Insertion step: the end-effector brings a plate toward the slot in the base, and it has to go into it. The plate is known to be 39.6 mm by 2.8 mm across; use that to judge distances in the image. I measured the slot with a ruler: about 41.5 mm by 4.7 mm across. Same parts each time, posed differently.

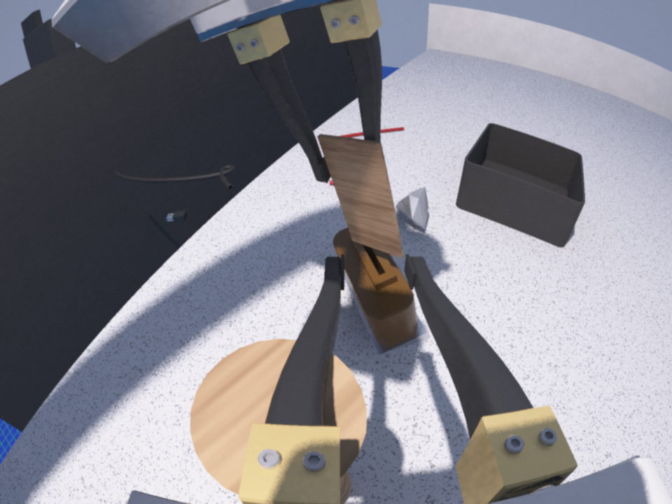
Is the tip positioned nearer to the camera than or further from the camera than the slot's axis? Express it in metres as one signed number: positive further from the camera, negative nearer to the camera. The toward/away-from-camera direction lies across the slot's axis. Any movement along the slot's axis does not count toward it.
-0.0050
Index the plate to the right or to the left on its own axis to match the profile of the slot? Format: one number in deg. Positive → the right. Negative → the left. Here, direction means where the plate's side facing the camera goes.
-35.0
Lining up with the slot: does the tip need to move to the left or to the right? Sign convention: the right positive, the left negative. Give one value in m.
-0.0051
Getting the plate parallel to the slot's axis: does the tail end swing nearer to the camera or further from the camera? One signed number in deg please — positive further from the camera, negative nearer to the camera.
0.0
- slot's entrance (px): (371, 253)
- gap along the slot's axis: 0.0096 m

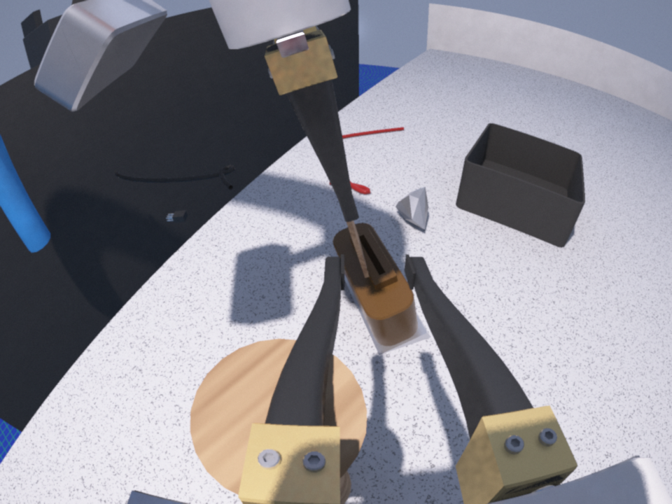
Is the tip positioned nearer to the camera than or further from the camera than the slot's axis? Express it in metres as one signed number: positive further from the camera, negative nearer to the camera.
-0.0005
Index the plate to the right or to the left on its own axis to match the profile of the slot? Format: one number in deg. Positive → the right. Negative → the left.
10.3
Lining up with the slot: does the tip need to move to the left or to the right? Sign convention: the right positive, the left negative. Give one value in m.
0.0067
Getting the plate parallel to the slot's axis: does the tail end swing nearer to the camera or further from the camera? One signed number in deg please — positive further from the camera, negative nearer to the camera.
-0.4
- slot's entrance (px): (371, 253)
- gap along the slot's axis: 0.0008 m

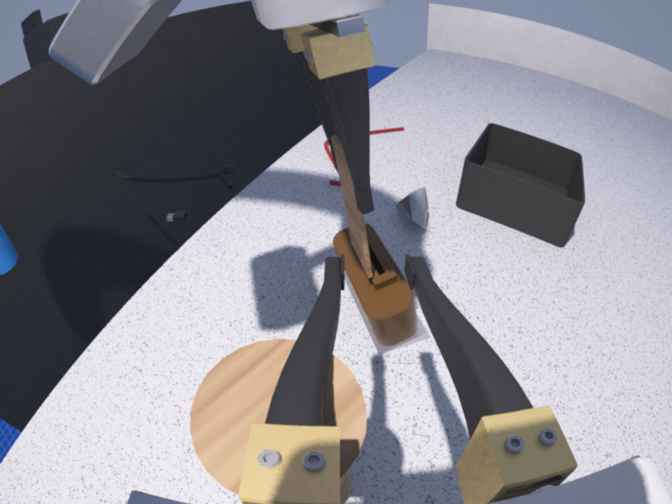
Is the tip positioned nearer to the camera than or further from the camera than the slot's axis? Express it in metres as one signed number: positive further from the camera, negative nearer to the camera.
-0.0037
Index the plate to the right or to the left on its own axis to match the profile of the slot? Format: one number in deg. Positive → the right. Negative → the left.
2.1
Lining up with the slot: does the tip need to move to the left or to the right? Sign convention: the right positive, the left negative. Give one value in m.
0.0076
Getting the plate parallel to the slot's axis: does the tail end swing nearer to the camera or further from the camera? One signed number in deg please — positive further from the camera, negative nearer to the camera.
-5.6
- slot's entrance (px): (371, 253)
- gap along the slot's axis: 0.0019 m

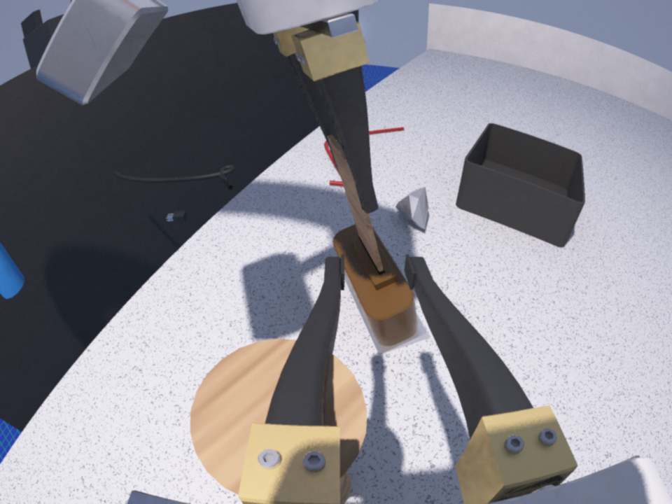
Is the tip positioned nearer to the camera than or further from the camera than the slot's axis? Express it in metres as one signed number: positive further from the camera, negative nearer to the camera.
0.0000
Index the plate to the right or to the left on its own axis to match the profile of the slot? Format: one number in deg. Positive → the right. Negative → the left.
0.0
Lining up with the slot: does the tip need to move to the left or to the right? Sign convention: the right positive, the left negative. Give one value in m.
0.0000
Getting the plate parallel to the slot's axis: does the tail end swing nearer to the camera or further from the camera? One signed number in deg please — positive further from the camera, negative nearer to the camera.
0.0
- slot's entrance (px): (371, 253)
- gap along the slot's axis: 0.0021 m

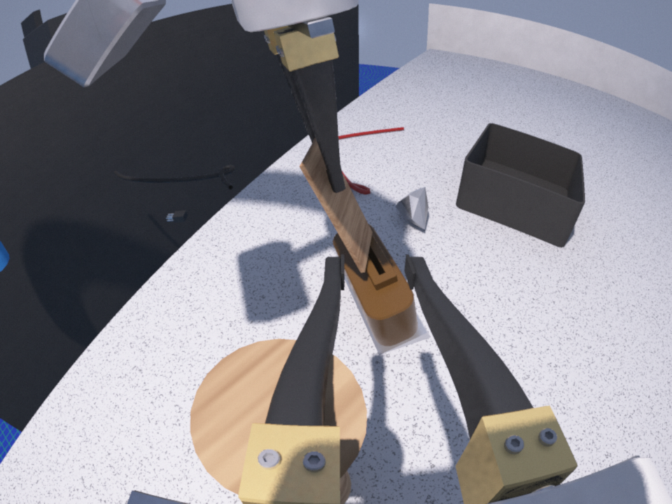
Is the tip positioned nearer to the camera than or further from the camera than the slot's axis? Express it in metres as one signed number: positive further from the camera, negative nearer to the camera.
-0.0004
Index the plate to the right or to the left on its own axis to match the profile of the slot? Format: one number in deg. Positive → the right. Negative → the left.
28.3
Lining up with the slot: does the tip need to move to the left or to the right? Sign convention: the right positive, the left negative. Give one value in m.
0.0022
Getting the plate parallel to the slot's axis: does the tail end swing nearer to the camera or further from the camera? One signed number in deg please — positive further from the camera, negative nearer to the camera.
-8.0
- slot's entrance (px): (371, 253)
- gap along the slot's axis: 0.0039 m

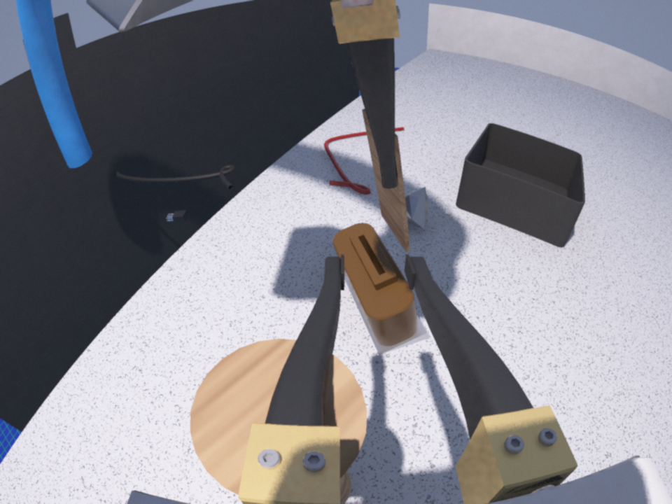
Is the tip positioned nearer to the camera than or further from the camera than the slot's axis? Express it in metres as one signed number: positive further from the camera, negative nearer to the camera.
0.0028
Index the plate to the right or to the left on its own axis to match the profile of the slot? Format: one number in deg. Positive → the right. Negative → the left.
-0.4
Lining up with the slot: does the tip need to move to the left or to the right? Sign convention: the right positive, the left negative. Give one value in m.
-0.0198
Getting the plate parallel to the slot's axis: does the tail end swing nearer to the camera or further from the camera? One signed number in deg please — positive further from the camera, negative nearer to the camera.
0.9
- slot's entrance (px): (371, 253)
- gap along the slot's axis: 0.0121 m

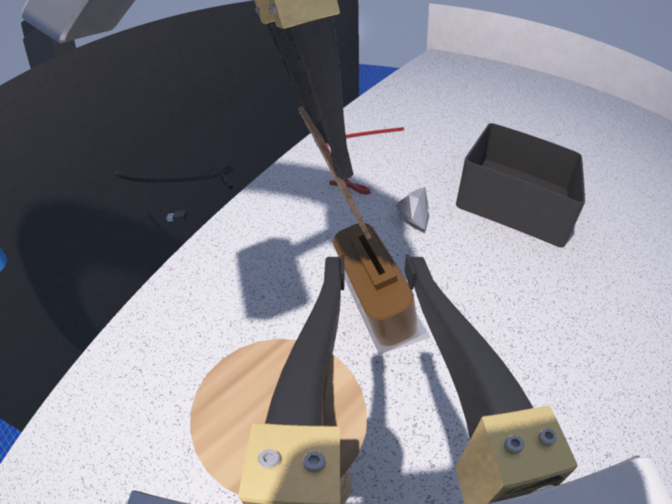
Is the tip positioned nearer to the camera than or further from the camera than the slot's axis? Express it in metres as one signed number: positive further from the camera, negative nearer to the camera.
0.0137
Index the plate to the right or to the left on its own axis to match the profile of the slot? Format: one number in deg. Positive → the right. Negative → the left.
0.6
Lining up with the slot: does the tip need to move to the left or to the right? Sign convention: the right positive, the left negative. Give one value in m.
0.0016
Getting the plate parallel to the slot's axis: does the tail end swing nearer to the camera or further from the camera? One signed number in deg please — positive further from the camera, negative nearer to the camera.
6.0
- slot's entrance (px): (371, 253)
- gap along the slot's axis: 0.0224 m

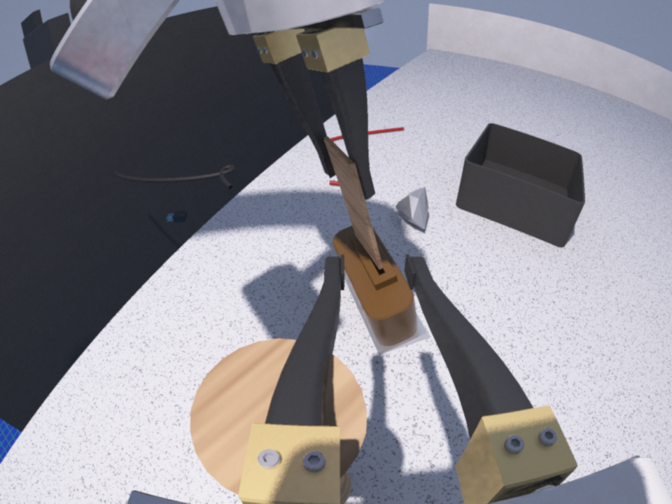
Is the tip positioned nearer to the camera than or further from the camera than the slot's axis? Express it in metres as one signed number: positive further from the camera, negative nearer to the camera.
0.0031
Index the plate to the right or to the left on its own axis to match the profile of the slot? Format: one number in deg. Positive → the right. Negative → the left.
-4.0
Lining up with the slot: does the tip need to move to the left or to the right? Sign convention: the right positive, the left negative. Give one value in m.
0.0010
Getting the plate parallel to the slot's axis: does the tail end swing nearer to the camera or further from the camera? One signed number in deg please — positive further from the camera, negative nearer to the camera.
-0.4
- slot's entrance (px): (371, 253)
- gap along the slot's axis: 0.0003 m
